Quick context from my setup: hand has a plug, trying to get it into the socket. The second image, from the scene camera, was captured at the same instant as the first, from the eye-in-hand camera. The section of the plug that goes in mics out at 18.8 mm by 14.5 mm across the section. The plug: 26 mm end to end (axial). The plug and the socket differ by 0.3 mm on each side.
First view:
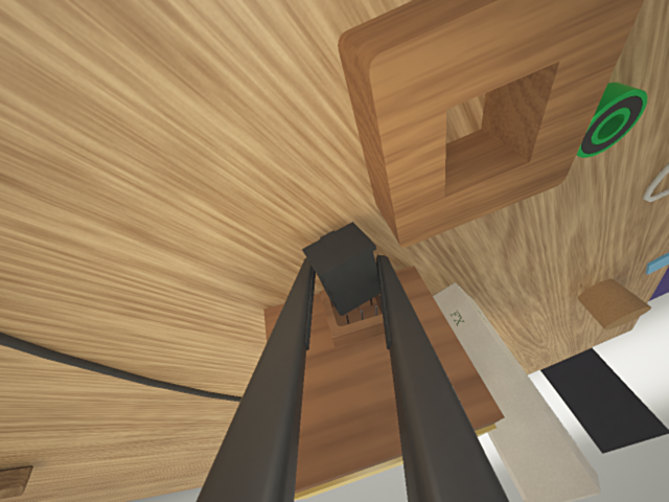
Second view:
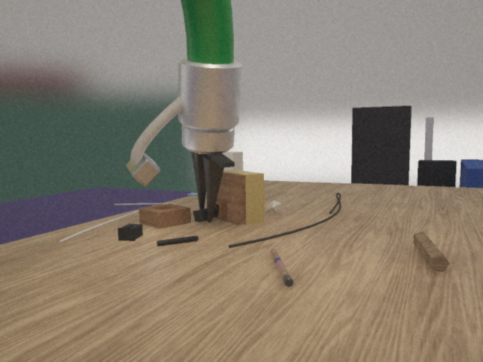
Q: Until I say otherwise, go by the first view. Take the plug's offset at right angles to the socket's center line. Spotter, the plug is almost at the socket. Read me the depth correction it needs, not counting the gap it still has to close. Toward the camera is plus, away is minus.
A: +3.2 mm
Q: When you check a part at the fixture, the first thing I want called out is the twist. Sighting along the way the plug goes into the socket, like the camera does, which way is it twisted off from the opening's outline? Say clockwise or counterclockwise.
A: counterclockwise
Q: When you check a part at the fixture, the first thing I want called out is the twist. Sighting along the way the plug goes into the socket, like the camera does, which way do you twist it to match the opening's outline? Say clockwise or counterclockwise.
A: clockwise
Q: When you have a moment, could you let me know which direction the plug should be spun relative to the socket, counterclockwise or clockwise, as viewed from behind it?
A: Clockwise
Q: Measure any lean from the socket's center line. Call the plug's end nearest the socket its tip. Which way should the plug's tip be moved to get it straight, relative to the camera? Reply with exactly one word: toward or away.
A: away
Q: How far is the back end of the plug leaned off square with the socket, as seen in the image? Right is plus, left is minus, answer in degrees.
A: -8°
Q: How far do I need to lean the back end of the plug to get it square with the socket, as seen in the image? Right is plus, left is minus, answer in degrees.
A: 8°
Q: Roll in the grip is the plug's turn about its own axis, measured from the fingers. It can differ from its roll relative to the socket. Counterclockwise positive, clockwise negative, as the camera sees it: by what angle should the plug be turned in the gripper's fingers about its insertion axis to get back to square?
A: -27°
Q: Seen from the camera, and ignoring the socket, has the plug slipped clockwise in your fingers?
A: No
